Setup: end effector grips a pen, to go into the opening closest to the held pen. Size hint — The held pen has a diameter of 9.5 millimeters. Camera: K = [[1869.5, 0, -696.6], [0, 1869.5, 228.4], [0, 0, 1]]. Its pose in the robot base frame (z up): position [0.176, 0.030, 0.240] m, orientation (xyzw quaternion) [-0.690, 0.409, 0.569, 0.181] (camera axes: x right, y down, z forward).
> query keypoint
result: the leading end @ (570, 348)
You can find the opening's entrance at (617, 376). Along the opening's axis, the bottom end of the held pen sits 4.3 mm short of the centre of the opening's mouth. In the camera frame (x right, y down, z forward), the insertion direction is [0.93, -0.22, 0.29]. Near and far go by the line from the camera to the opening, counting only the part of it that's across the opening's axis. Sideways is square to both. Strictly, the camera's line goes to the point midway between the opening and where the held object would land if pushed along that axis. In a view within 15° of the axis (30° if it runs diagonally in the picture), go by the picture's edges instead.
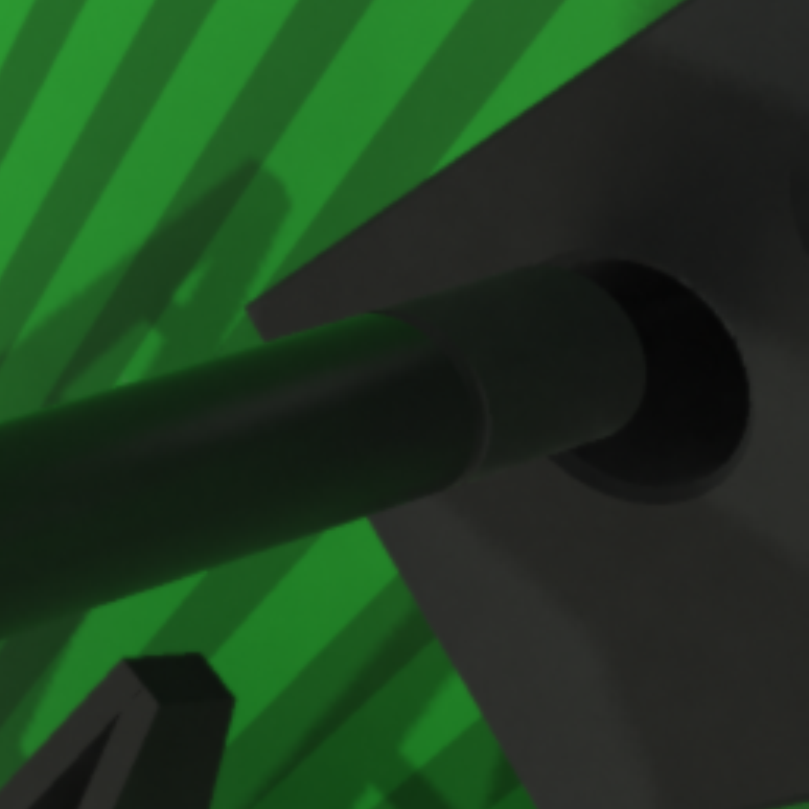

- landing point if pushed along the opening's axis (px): (629, 329)
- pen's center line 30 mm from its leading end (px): (109, 493)
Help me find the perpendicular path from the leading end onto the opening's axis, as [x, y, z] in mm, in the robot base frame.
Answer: [-2.8, -0.8, 0.0]
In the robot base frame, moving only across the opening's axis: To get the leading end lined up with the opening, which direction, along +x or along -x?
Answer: -x
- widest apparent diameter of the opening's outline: 255 px
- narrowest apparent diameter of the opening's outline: 199 px
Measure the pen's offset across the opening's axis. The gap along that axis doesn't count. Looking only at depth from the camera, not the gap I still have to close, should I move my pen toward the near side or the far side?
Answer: Toward the far side.
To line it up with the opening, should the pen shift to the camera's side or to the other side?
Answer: the other side
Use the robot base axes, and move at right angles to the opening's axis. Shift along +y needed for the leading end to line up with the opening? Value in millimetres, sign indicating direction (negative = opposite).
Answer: -0.8
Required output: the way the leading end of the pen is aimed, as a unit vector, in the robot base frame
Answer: [0.00, 0.00, -1.00]
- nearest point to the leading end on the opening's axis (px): (559, 395)
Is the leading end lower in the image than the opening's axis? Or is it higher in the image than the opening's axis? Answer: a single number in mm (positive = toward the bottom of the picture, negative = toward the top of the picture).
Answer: -2.1
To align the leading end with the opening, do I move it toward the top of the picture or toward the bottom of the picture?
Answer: down
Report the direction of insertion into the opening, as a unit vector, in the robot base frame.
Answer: [0.00, 0.00, -1.00]
